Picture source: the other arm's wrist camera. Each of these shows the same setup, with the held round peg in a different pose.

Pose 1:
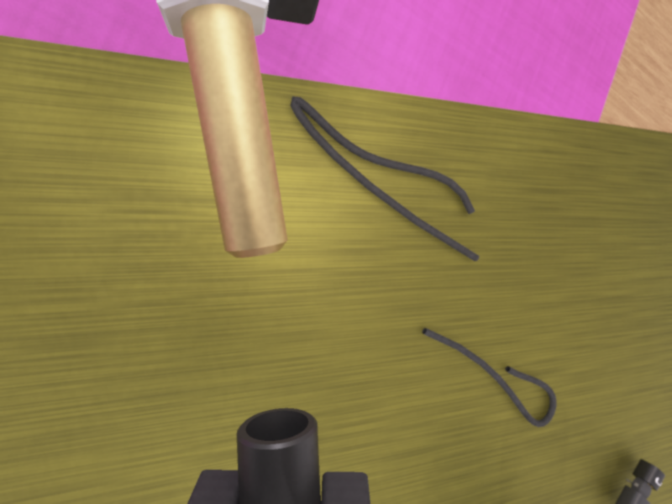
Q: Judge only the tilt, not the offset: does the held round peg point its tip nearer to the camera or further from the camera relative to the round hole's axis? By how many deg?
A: Further, 8°
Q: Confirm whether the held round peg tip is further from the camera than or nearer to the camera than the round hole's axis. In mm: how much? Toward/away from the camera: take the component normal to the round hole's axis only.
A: Nearer, 2 mm
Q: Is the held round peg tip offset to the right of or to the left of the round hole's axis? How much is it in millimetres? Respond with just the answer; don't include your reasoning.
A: Left, 2 mm
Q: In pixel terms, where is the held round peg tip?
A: [258, 252]
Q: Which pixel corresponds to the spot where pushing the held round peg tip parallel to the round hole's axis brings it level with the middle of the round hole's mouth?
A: [265, 432]
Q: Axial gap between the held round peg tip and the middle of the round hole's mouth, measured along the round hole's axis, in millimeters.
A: 24 mm

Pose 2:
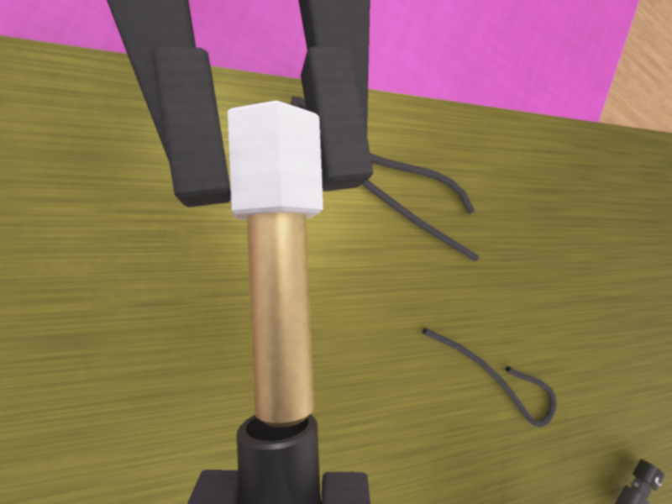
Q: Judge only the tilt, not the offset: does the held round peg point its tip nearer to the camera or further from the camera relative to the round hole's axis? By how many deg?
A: 0°
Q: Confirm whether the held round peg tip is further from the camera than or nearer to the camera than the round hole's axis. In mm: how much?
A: Further, 1 mm
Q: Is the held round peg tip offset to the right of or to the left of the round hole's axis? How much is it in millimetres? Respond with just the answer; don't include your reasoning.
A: Right, 1 mm
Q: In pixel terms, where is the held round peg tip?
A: [285, 416]
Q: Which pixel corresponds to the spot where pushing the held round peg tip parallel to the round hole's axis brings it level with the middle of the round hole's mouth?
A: [285, 421]
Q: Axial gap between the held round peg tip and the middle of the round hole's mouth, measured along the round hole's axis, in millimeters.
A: 1 mm

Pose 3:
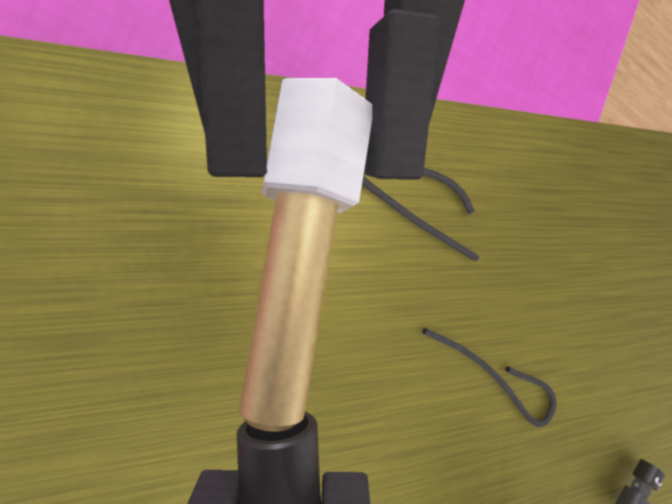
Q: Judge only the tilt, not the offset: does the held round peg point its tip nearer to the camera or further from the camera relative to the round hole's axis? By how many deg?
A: Nearer, 2°
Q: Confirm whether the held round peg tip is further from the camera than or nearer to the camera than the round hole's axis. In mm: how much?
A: Nearer, 4 mm
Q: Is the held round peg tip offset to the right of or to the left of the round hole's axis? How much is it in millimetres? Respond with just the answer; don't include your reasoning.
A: Left, 1 mm
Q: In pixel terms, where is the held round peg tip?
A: [270, 420]
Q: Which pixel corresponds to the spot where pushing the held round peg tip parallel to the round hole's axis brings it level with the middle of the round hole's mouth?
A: [271, 441]
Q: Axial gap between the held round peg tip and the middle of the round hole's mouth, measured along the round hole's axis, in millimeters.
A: 3 mm

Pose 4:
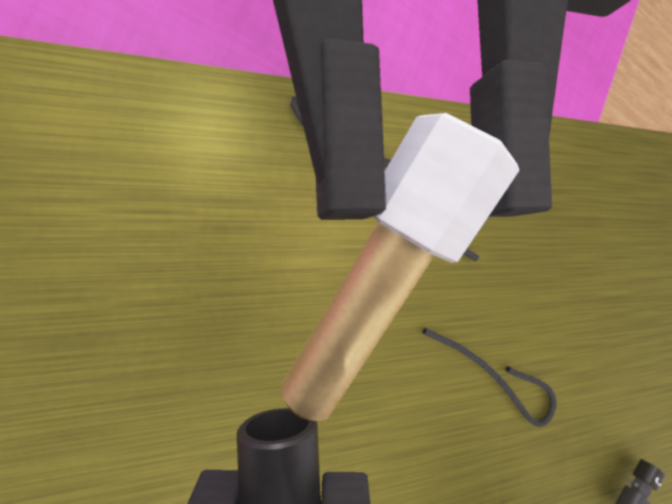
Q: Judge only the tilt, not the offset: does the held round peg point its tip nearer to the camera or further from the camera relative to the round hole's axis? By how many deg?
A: Further, 19°
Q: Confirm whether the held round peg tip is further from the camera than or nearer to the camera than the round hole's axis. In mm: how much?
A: Further, 2 mm
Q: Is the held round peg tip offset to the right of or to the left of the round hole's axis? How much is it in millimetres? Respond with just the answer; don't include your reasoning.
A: Right, 4 mm
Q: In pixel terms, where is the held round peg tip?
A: [303, 403]
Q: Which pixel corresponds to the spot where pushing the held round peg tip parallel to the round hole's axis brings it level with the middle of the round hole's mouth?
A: [303, 416]
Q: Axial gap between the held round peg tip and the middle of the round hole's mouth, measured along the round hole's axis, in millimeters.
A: 2 mm

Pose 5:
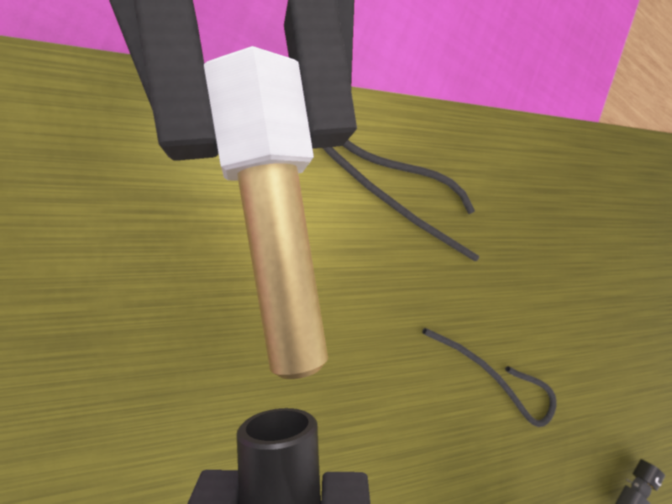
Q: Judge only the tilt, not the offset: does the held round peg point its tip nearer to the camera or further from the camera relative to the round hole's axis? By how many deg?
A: Further, 1°
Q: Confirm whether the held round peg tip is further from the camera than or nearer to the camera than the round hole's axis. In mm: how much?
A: 0 mm
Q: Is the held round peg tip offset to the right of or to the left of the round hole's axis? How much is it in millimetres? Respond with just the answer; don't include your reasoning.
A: Right, 4 mm
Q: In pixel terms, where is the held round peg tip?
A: [300, 370]
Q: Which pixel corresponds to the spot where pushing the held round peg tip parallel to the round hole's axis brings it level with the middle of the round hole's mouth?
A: [302, 419]
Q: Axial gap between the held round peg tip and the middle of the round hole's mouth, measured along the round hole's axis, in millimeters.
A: 7 mm

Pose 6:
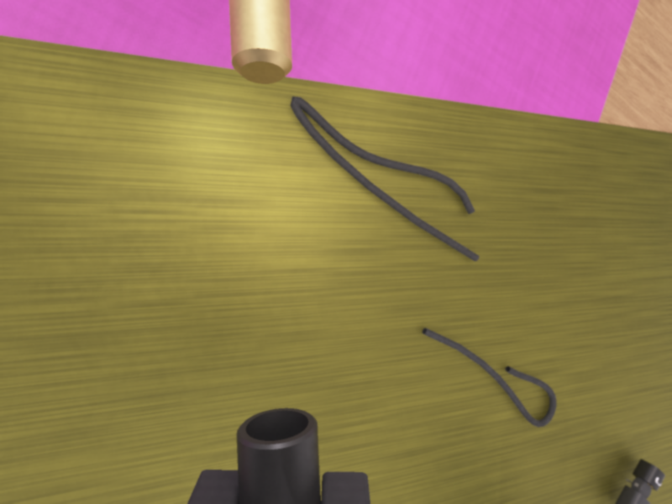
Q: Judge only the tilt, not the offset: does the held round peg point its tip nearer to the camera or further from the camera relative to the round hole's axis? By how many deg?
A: 0°
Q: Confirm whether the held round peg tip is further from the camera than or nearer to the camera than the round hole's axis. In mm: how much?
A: 0 mm
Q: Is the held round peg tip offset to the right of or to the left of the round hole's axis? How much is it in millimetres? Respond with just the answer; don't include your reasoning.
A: 0 mm
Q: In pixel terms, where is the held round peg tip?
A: [262, 73]
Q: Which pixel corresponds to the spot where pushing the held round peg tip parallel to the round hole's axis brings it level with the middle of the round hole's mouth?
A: [277, 424]
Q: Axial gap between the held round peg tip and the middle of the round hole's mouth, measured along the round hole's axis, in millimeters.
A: 50 mm

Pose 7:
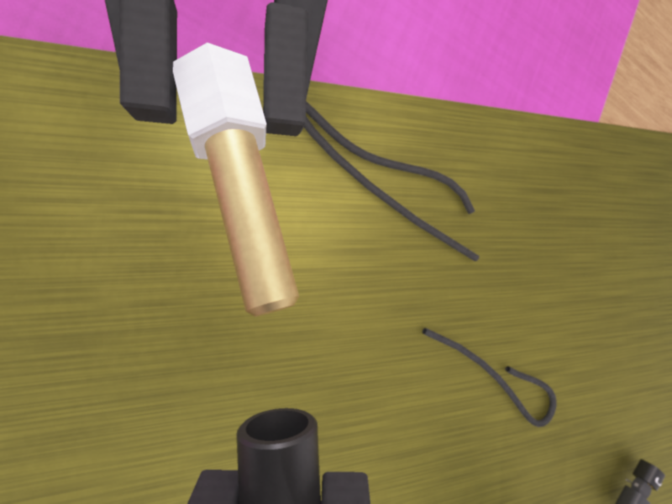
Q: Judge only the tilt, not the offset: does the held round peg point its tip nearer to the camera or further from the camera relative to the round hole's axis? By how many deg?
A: Nearer, 12°
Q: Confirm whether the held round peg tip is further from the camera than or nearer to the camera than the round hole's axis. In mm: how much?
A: Further, 5 mm
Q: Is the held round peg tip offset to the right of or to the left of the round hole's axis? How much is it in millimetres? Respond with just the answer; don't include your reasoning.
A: 0 mm
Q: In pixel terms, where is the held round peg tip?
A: [274, 310]
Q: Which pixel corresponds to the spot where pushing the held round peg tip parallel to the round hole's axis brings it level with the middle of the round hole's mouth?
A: [278, 410]
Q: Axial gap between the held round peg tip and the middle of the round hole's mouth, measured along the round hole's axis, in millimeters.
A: 15 mm

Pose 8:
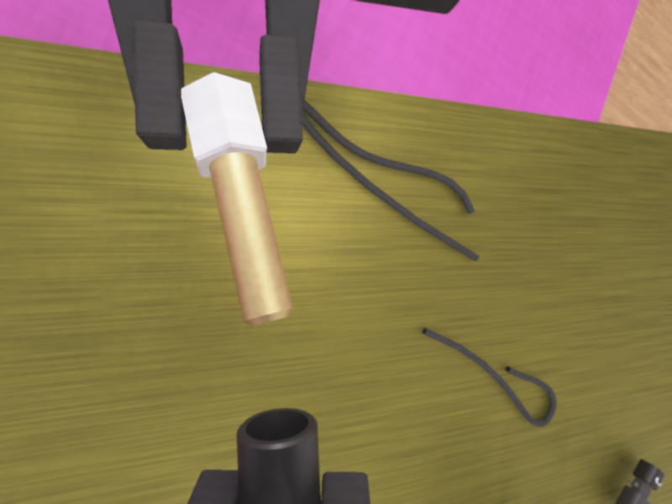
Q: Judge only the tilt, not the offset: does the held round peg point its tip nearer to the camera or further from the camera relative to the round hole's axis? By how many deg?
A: Nearer, 12°
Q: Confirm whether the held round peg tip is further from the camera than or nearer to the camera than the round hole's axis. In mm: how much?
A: Further, 9 mm
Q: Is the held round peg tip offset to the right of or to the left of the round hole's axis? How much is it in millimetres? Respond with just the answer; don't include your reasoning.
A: 0 mm
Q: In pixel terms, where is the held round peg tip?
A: [270, 321]
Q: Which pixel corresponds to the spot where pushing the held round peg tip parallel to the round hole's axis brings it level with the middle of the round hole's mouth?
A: [273, 398]
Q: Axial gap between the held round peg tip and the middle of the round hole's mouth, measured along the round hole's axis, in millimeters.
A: 13 mm
